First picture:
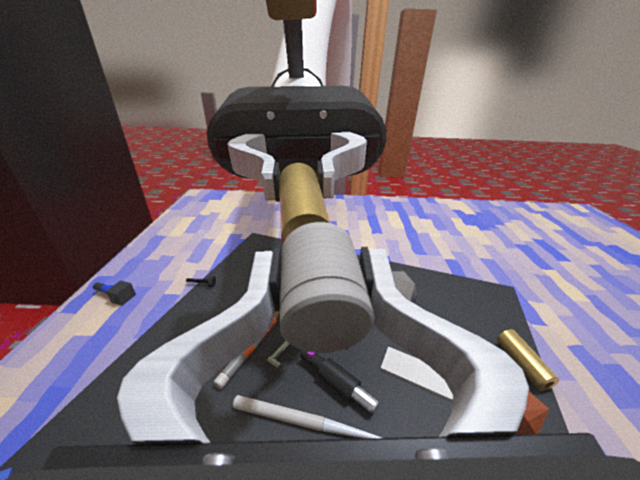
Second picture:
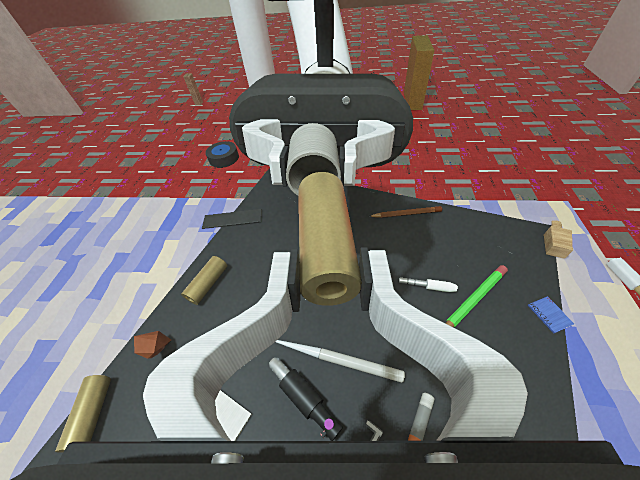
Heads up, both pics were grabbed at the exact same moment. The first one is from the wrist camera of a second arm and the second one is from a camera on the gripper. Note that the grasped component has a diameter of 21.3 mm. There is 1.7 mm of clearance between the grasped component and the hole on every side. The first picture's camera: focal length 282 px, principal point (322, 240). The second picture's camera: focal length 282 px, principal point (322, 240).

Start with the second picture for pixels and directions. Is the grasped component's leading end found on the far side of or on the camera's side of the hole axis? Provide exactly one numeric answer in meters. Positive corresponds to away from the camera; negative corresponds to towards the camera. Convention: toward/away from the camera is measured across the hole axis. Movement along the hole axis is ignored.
0.0005
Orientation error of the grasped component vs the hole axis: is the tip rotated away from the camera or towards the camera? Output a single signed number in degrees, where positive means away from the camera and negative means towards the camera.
-2
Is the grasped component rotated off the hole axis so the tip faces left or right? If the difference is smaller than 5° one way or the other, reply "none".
none
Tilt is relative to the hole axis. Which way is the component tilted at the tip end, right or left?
Left
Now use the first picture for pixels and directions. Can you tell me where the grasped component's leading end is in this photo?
(307, 236)
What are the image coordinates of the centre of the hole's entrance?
(318, 252)
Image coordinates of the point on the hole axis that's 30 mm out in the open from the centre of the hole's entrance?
(312, 209)
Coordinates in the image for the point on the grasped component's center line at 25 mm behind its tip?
(302, 206)
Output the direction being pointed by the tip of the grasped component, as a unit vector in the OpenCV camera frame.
[0.14, 0.58, -0.80]
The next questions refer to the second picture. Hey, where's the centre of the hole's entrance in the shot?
(313, 177)
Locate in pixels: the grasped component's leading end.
(321, 191)
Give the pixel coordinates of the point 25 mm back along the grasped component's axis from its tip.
(324, 228)
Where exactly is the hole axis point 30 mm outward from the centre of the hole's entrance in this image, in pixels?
(313, 216)
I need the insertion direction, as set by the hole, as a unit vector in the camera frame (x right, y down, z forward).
[-0.03, -0.71, 0.71]
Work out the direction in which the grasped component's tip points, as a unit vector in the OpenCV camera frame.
[-0.07, -0.73, 0.68]
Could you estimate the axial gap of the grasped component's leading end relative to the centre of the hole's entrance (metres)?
0.0110
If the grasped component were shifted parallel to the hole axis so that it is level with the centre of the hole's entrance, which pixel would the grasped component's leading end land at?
(320, 178)
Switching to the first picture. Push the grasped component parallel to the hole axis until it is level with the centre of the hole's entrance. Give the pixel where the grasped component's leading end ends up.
(308, 253)
